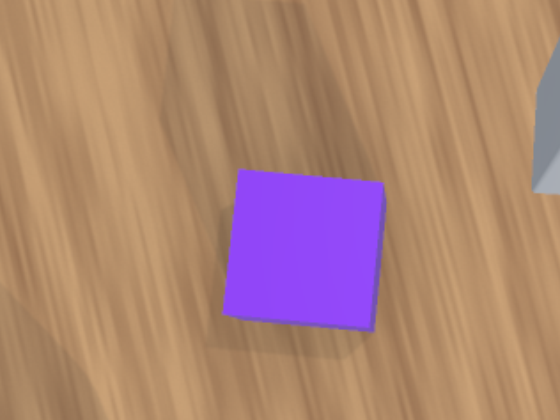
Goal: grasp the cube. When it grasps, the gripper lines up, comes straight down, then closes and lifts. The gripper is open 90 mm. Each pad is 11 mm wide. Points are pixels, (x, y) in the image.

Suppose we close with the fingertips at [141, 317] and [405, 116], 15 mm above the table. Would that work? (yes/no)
no
